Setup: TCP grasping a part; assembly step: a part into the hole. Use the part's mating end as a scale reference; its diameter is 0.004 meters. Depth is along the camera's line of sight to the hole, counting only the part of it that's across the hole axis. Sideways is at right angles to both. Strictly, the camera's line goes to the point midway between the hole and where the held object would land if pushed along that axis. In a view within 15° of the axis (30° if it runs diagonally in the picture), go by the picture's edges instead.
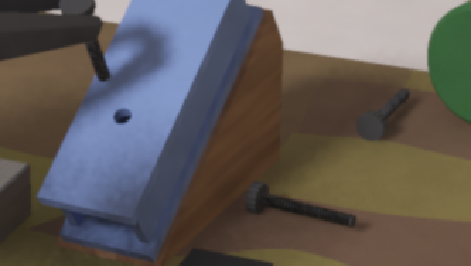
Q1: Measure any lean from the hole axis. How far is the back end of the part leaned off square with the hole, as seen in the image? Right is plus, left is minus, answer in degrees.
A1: 4°

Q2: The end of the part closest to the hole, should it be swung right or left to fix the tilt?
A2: It should be swung right.

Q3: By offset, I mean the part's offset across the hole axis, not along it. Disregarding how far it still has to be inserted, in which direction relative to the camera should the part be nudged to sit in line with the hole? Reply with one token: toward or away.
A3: toward
